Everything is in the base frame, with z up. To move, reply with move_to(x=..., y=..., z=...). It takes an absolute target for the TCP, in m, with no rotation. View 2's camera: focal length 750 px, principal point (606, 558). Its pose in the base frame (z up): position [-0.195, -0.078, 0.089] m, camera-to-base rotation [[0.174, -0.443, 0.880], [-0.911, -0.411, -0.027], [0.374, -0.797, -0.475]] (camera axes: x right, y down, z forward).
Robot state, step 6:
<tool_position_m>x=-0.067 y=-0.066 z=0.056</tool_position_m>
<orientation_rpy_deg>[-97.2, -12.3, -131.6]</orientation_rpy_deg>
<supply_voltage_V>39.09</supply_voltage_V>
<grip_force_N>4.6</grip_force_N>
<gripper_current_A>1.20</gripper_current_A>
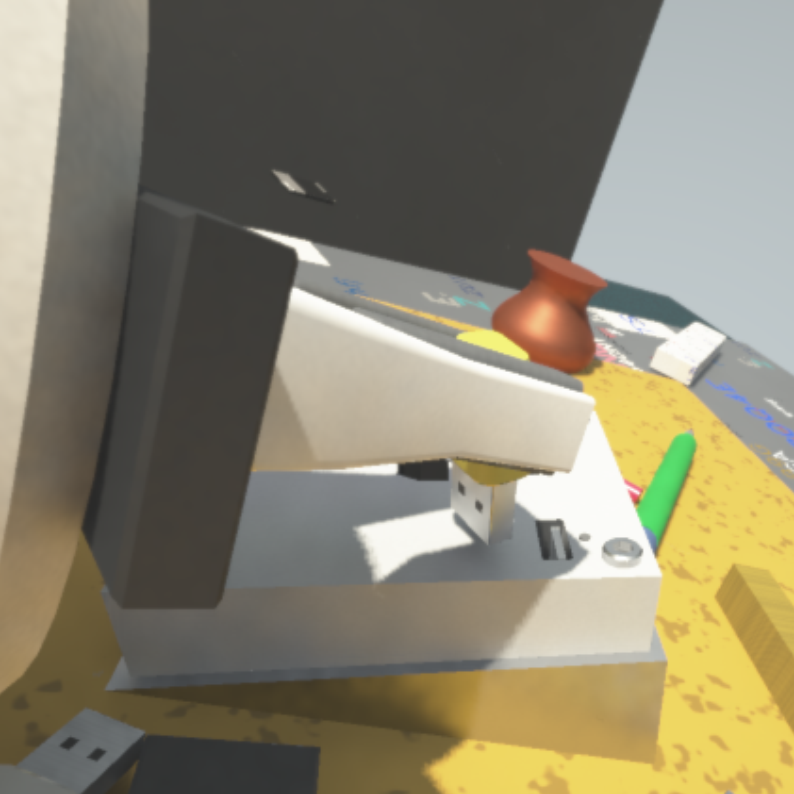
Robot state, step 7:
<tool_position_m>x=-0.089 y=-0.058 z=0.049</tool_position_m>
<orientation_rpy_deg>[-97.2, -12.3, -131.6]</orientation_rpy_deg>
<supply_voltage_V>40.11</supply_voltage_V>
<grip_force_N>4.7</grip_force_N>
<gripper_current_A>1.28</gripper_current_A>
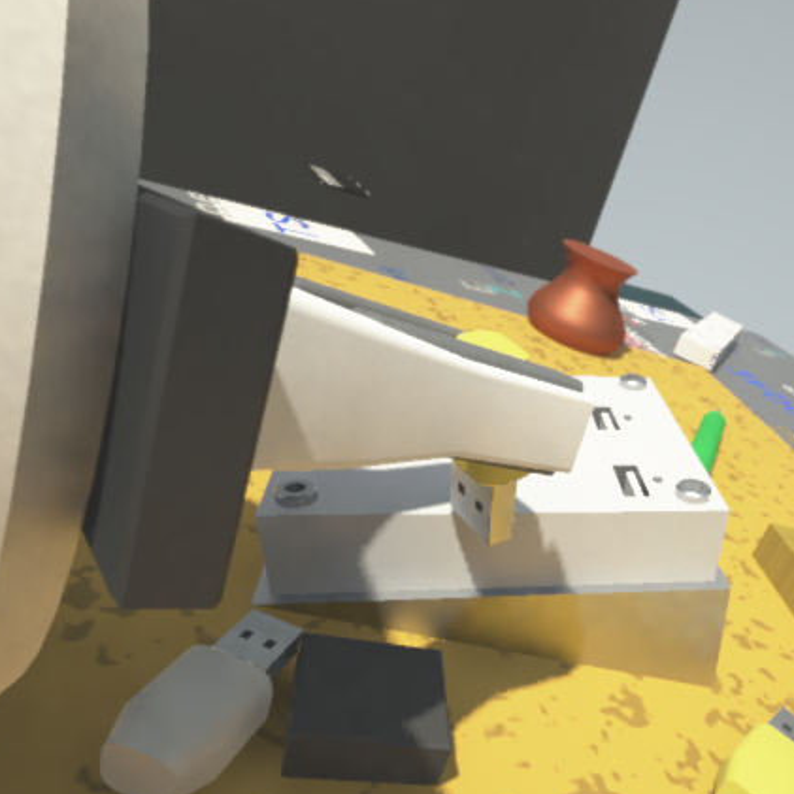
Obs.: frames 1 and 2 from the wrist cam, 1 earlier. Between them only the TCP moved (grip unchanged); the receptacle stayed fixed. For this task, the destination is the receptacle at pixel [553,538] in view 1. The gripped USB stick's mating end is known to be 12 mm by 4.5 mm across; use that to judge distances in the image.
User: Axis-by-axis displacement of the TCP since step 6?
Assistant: x=-0.022 y=0.008 z=-0.007
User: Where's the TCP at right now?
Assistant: x=-0.089 y=-0.058 z=0.049
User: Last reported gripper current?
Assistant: 1.28 A
